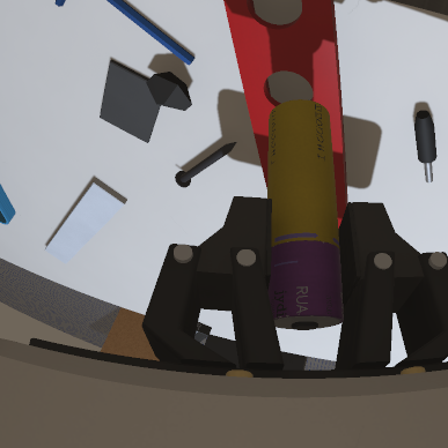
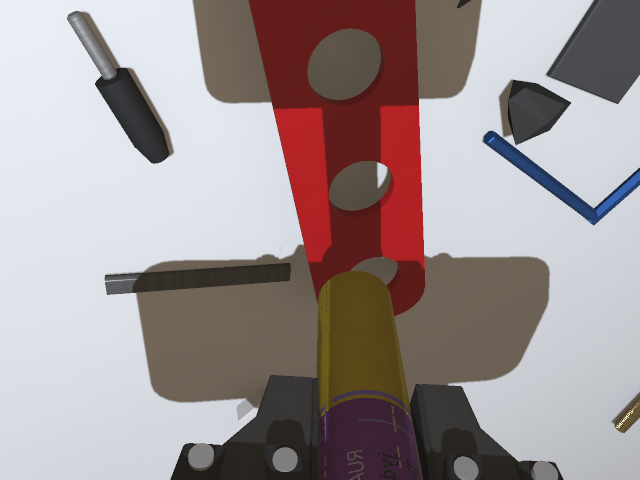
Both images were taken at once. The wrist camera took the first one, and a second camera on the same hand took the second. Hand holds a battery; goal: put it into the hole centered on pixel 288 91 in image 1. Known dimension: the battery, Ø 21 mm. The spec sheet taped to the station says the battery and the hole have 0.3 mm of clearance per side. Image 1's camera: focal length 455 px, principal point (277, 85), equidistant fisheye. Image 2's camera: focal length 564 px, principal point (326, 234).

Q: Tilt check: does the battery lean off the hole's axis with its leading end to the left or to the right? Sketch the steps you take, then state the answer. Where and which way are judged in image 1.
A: Leading end at (299, 117)
50 mm back along its center line: (303, 256)
If it were straight, that would be at (261, 236)
The difference has a component of 47.8 px to the right
At about 3.58 px/mm, that's 47.8 / 3.58 = 13.4 mm
Its back end leans asin(13.4 / 50) = 16° that way, so its leading end points to the left
Answer: Left
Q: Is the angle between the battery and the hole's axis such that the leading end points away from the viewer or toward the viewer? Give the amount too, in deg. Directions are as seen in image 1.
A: 9° toward
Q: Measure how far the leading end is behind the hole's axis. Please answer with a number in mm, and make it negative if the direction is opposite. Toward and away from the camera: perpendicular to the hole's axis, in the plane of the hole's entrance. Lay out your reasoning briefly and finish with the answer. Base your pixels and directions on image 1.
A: Image 1: leading end at (299, 117), hole at (288, 91)
Image 2: leading end at (354, 300), hole at (361, 190)
Let g be the gap along the axis, d the offset away from image 1's camera, and s the offset to the right in image 1
s ≈ 7.1 mm
In image 1 it looks 7.1 mm out along the axis: 0.64 g + 0.77 d - 0.02 s = 7.1
In image 2 it looks 27.7 mm out along the axis: 0.63 g - 0.63 d - 0.46 s = 27.7
Solving: g = 32.0 mm, d = -17.2 mm
Answer: -17.2
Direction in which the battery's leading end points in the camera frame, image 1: [0.00, -0.76, 0.65]
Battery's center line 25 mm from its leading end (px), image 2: (358, 358)
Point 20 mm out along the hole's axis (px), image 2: (381, 228)
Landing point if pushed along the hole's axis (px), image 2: (328, 232)
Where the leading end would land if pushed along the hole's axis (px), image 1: (315, 65)
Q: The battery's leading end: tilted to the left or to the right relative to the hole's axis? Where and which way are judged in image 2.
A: Right
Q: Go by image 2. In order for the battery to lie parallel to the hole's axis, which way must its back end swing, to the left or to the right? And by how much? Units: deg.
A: 9° right
